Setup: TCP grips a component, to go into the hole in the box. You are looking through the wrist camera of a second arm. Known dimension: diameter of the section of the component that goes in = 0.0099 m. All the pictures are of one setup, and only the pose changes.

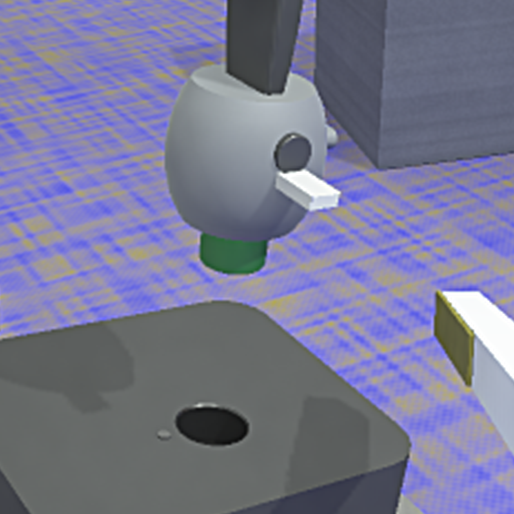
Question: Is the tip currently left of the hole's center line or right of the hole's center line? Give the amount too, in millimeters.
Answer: Left, 0.1 mm

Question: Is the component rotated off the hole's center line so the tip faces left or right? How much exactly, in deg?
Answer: 0°

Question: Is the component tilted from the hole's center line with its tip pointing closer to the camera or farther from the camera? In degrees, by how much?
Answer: 0°
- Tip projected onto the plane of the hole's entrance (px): (211, 424)

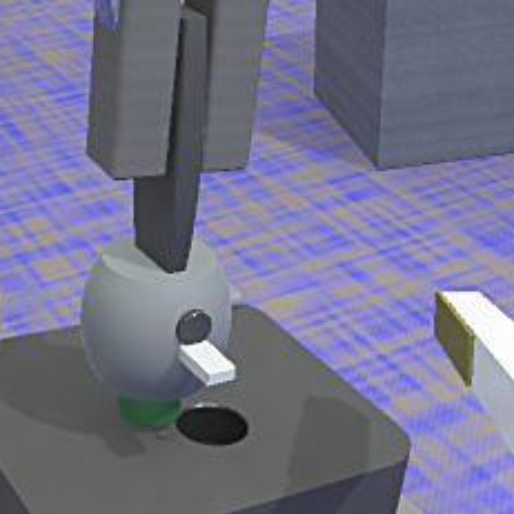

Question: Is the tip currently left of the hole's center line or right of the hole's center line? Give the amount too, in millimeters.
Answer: Left, 10.1 mm

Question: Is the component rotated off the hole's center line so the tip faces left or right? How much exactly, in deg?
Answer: Right, 1°

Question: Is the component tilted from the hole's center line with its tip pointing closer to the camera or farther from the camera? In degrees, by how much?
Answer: Farther, 1°
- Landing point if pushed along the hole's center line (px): (148, 418)

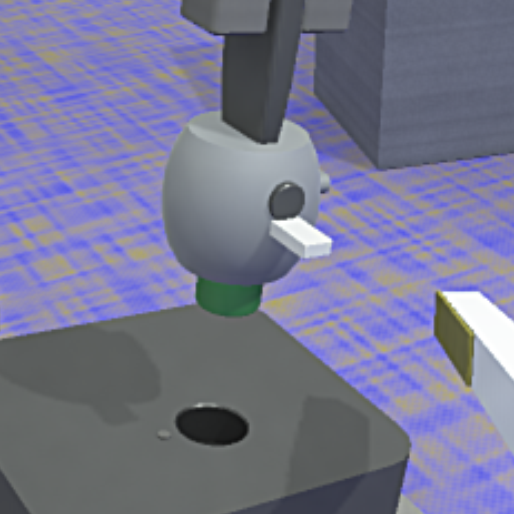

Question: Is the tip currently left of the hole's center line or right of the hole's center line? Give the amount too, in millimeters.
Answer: 0.0 mm

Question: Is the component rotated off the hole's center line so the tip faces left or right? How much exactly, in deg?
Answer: 0°

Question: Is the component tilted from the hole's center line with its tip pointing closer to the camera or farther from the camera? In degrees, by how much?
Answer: 0°
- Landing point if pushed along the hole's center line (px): (212, 424)

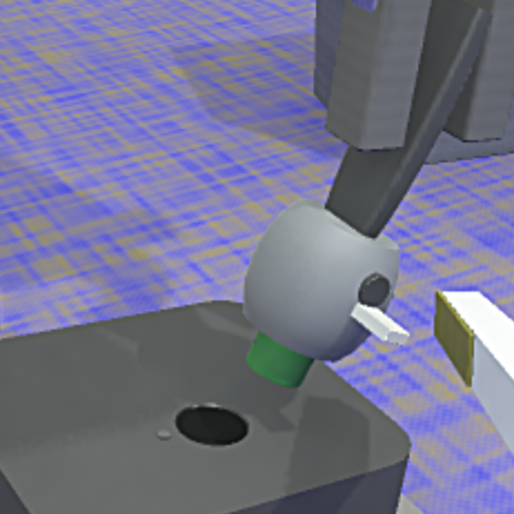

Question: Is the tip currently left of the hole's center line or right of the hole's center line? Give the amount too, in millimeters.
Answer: Right, 8.4 mm

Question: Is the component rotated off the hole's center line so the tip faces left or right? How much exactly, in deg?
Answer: Left, 18°

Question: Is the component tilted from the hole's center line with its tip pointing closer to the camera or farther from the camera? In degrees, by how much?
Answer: Closer, 12°
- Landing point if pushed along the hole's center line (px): (266, 412)

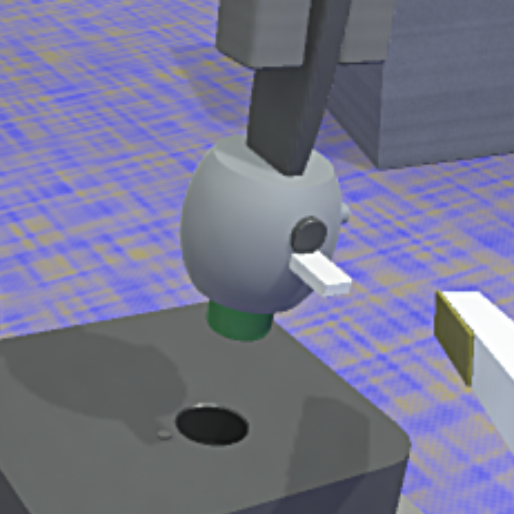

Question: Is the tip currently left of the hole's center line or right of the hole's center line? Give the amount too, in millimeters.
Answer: Right, 1.9 mm

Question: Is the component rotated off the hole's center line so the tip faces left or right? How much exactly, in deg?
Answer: Left, 4°

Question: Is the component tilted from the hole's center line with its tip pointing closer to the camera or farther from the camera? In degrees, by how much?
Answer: Farther, 2°
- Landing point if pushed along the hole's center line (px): (223, 431)

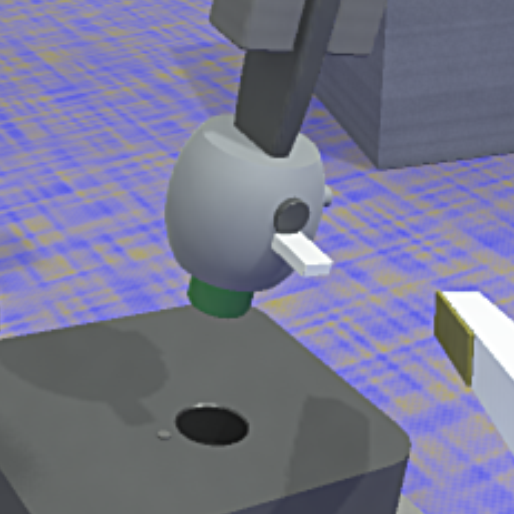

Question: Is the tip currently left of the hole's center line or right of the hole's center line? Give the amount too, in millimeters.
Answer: Left, 1.4 mm

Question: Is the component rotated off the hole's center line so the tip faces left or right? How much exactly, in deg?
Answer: Left, 7°

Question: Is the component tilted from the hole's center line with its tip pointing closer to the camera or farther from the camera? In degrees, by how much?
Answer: Farther, 3°
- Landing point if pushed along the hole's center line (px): (204, 415)

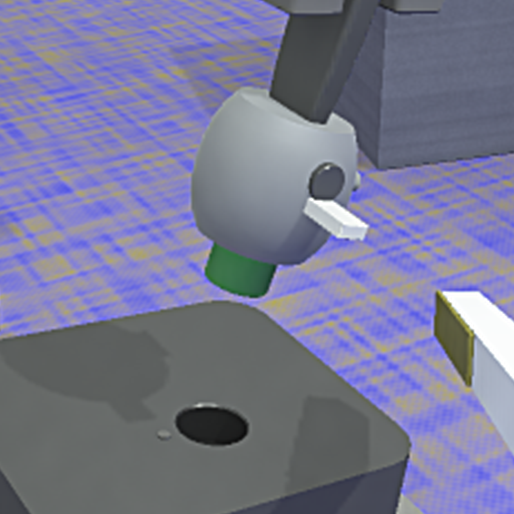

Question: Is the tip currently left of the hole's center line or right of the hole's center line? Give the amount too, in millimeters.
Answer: Right, 0.8 mm

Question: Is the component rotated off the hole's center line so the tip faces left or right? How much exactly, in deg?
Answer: Left, 12°

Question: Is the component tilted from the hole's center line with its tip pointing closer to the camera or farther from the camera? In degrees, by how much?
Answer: Closer, 6°
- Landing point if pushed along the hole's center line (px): (216, 429)

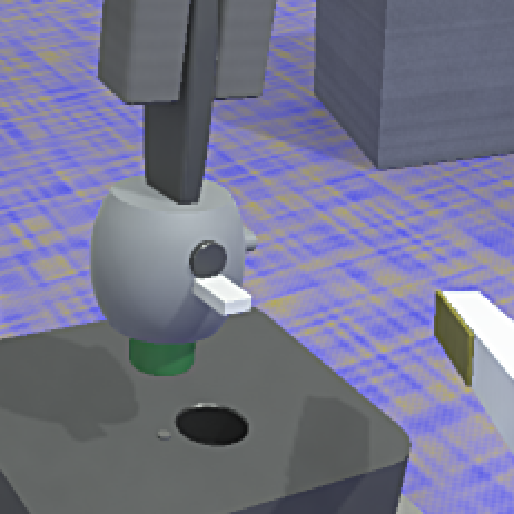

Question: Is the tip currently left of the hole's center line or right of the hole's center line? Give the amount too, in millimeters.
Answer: Left, 8.9 mm

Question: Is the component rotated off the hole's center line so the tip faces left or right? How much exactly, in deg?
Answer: Right, 2°

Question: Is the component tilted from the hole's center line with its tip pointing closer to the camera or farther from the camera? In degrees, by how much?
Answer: Closer, 3°
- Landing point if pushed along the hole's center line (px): (155, 428)
